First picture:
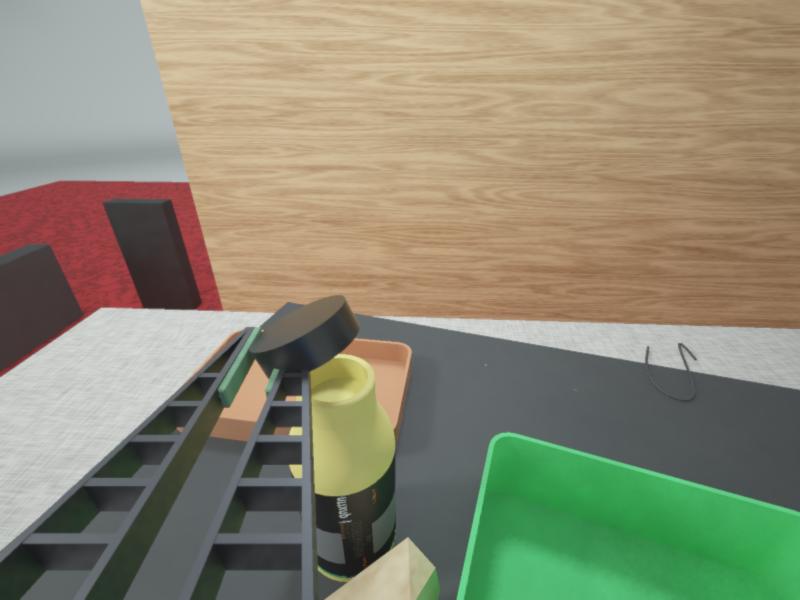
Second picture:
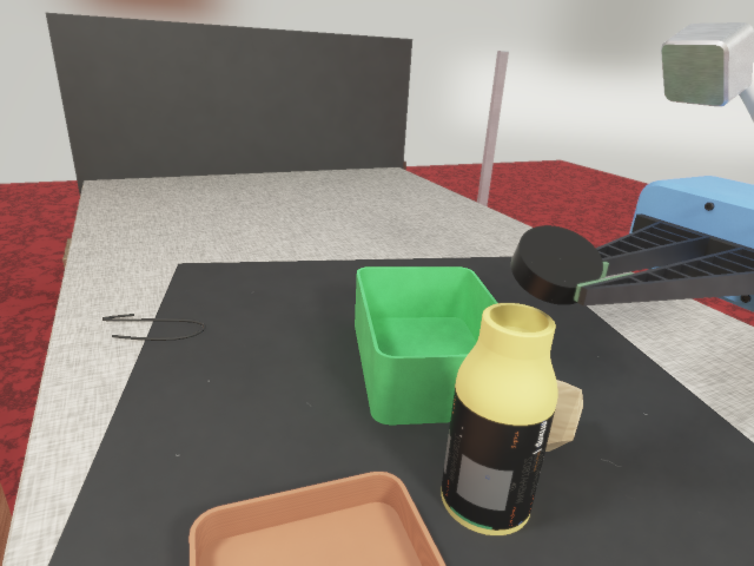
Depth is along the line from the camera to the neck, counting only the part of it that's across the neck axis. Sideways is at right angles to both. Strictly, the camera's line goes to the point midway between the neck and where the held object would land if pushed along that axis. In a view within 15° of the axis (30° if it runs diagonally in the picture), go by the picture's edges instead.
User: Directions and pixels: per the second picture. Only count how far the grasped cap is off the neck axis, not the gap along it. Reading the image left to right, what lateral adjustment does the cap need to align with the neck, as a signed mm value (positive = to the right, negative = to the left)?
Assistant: -10.7 mm
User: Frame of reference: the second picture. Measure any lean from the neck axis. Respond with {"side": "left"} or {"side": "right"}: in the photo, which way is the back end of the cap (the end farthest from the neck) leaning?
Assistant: {"side": "right"}
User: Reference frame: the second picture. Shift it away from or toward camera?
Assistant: Toward
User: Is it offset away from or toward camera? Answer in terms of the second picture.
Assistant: Away
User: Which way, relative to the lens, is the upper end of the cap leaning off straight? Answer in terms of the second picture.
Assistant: Toward the lens
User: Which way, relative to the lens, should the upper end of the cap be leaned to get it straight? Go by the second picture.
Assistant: Away from the lens
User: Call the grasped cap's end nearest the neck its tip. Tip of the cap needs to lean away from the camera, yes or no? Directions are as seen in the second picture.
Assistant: No
